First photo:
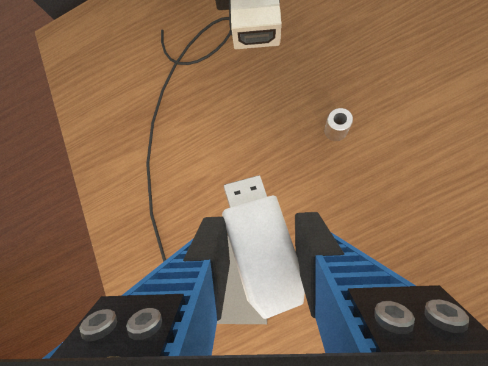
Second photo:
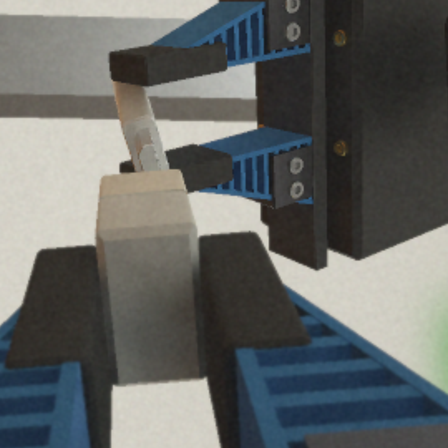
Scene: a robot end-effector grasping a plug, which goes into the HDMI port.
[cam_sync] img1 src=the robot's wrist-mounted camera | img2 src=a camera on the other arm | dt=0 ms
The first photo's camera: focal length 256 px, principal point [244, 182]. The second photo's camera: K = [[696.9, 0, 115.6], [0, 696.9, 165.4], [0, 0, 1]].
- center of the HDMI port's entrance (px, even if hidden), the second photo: [146, 238]
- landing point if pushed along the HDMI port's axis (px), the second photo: [168, 290]
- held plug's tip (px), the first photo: [241, 181]
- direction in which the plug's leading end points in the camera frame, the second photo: [0.09, 0.51, -0.86]
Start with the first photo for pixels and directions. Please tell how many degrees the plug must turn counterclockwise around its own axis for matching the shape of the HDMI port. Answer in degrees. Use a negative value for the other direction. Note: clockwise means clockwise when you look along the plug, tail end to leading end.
11.7
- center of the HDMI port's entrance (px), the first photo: [256, 37]
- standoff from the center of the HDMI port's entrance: 69 mm
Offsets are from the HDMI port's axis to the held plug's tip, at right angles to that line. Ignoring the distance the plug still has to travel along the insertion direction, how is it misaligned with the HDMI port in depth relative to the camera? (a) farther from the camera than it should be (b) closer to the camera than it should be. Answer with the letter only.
b
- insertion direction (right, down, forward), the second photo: [-0.01, 0.28, -0.96]
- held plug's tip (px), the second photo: [151, 168]
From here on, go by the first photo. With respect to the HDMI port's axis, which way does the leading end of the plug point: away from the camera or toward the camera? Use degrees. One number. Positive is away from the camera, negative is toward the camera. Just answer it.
-4.0
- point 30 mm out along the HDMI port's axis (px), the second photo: [141, 180]
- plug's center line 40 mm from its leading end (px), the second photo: [133, 101]
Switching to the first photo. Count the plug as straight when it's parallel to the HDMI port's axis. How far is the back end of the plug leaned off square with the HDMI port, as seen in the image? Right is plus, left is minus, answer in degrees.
15.0°
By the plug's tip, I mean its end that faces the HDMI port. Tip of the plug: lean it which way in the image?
Right
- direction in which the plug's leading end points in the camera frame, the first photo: [-0.30, -0.93, 0.21]
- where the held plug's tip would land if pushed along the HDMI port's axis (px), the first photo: [235, 34]
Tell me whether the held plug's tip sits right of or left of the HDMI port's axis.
left
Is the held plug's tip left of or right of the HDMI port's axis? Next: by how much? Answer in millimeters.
left, 9 mm
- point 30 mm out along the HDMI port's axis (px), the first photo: [260, 94]
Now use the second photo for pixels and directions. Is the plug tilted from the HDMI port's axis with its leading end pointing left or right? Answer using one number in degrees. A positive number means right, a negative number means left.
3.7
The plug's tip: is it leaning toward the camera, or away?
away
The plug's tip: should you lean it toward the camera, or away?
toward
